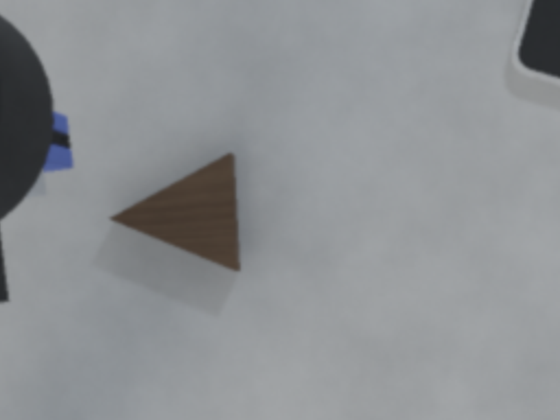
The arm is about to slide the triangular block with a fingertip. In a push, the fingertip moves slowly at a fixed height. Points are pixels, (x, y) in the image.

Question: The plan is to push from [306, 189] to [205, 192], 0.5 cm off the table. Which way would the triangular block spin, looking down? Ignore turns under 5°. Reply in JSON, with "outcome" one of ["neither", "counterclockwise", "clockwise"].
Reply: {"outcome": "counterclockwise"}
